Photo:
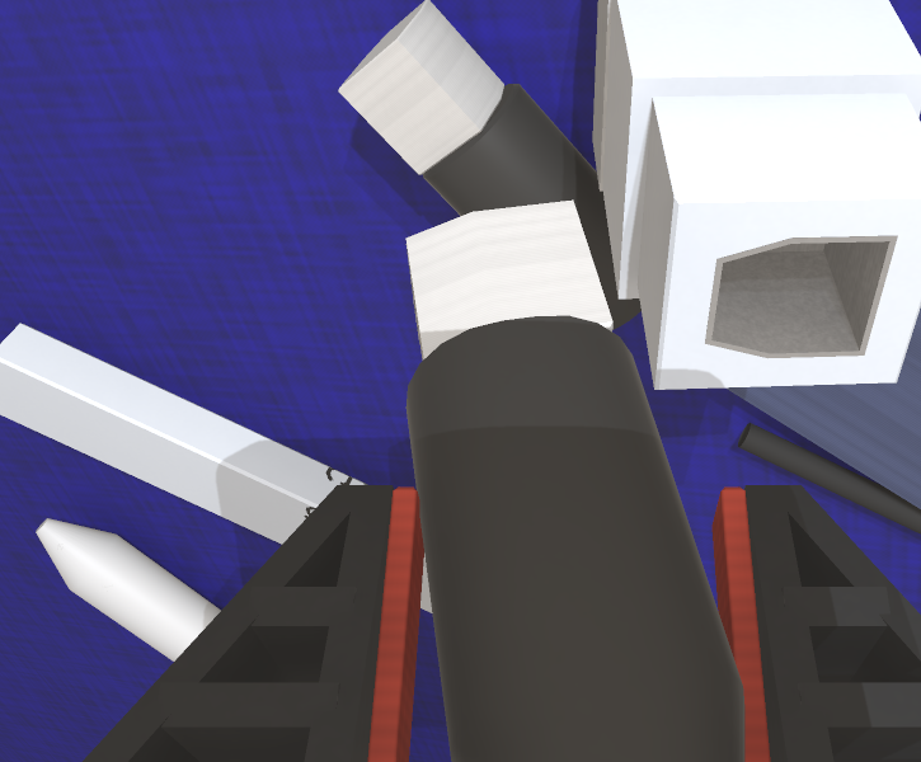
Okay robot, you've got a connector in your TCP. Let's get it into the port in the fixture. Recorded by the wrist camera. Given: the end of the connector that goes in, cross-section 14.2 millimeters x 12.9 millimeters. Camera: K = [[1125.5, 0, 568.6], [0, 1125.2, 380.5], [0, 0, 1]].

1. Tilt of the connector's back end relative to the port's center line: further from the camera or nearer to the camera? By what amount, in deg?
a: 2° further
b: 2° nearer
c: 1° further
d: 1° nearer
a
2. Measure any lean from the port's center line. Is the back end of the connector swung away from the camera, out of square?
Yes
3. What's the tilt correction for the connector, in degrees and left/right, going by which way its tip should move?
7° right
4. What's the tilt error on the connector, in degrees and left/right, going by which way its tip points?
7° left
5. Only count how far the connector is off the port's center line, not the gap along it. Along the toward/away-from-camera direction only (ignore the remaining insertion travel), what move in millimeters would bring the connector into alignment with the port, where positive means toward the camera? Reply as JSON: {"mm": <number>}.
{"mm": -11}
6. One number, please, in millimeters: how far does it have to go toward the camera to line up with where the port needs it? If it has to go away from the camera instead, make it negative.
-11 mm
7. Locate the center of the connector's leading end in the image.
(492, 267)
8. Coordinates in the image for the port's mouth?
(795, 300)
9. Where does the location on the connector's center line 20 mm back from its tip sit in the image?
(530, 436)
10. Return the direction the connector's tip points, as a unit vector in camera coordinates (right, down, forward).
[-0.19, -0.70, 0.68]
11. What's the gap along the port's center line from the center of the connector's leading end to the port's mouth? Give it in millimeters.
1 mm
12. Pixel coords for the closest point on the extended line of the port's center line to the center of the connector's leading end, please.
(798, 308)
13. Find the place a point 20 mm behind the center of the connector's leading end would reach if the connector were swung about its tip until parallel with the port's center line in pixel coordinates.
(495, 436)
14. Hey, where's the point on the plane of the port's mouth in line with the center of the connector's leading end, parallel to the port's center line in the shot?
(492, 259)
